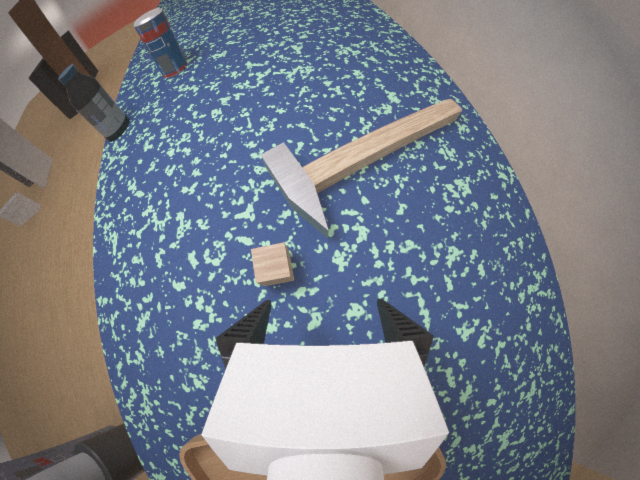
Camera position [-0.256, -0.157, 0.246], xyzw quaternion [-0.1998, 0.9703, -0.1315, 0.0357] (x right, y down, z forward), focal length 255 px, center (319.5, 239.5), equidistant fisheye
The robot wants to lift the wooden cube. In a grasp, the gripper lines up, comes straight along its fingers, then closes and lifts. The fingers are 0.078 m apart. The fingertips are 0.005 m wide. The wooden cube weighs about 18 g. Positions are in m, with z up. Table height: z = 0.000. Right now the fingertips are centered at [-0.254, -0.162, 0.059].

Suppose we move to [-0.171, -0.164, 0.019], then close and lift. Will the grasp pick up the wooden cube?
No.

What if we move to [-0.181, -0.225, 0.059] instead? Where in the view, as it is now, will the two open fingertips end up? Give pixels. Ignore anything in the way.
[228, 196] and [320, 192]

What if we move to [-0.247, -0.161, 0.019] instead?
[272, 301] and [360, 300]

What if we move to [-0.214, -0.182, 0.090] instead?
[221, 247] and [339, 246]

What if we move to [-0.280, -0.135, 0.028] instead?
[293, 344] and [385, 341]

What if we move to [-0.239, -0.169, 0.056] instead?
[259, 286] and [362, 285]

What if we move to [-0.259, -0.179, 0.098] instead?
[277, 278] and [407, 276]

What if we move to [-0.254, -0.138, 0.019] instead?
[269, 327] and [357, 327]

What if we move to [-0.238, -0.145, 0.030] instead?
[254, 313] and [346, 313]
